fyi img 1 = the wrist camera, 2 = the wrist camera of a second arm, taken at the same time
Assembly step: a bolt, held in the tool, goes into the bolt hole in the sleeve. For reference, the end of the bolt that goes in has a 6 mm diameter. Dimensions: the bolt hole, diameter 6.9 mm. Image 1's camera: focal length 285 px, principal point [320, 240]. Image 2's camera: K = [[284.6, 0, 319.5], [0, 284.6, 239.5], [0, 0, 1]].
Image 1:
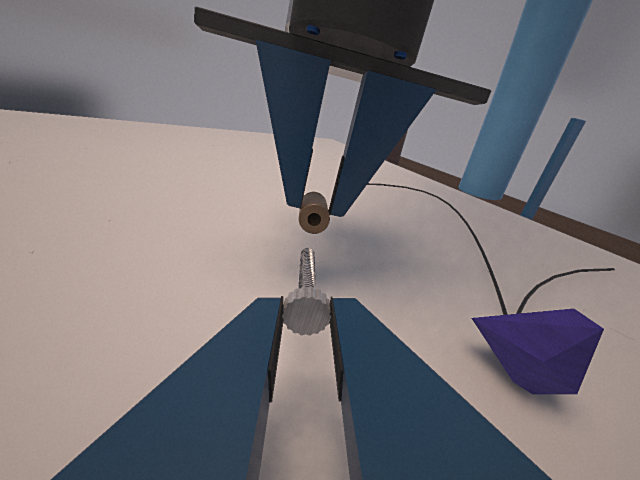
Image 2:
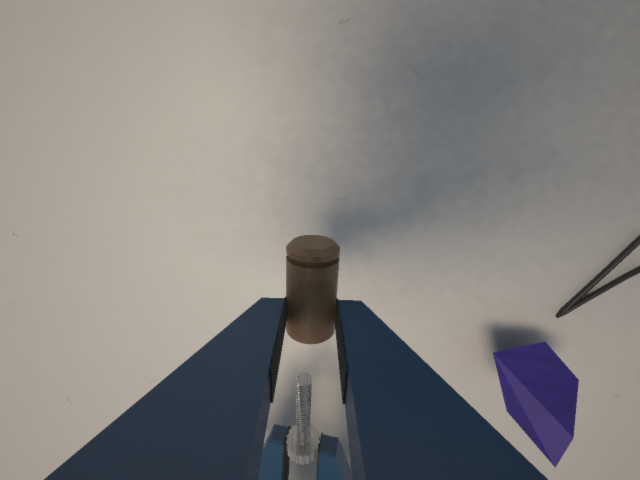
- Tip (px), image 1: [307, 253]
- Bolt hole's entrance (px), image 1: [314, 219]
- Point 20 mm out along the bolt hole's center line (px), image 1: [314, 233]
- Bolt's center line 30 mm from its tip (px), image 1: [306, 296]
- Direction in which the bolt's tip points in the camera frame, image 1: [-0.03, -0.42, 0.91]
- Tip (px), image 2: [304, 378]
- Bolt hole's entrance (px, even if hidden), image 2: [310, 328]
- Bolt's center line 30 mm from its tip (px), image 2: [303, 431]
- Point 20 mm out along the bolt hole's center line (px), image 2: [308, 377]
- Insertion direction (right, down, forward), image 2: [0.04, -0.94, -0.33]
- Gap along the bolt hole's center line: 27.2 mm
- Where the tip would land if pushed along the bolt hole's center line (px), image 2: [305, 316]
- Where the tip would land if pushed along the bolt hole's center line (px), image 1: [307, 231]

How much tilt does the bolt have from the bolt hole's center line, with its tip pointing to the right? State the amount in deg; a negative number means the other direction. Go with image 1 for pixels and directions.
0

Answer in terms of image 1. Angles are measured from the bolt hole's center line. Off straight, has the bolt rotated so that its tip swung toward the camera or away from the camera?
Toward the camera

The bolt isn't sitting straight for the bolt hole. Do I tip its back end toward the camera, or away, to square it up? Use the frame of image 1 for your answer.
Toward

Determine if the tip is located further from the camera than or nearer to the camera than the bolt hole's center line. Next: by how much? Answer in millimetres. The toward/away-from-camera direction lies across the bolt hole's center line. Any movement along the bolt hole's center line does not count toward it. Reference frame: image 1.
Further, 6.1 mm

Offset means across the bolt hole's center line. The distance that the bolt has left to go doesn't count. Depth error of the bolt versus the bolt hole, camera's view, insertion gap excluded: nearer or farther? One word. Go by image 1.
farther

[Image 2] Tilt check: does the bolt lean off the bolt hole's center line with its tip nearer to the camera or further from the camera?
Nearer

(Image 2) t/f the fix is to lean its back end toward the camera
true
